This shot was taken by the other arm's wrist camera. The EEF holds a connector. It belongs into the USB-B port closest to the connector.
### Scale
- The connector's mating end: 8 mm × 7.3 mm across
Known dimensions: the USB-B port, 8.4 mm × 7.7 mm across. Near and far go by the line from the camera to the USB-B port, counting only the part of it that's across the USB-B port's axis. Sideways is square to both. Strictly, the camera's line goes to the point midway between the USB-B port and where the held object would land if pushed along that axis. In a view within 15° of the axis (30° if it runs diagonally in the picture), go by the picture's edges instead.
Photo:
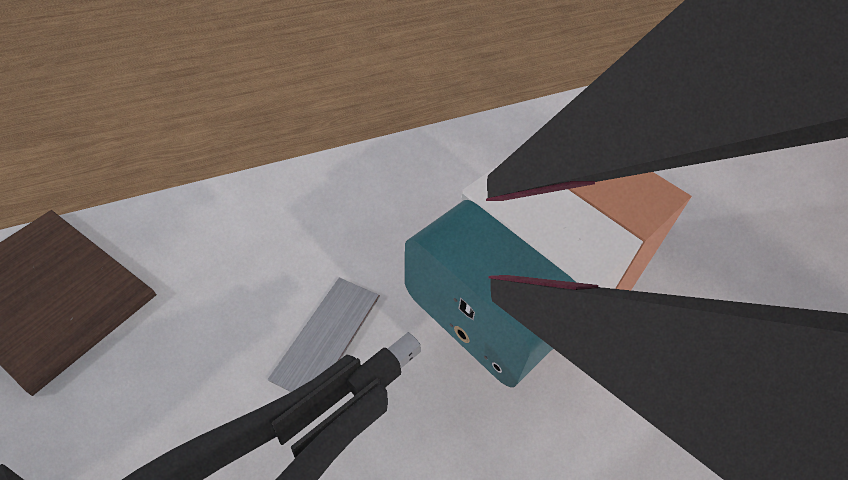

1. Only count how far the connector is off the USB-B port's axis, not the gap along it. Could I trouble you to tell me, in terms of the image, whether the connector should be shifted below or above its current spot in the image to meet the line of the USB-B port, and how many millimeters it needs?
Below, 3.3 mm
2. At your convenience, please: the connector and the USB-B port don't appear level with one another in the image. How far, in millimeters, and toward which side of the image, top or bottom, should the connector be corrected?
Toward the bottom, 3.3 mm
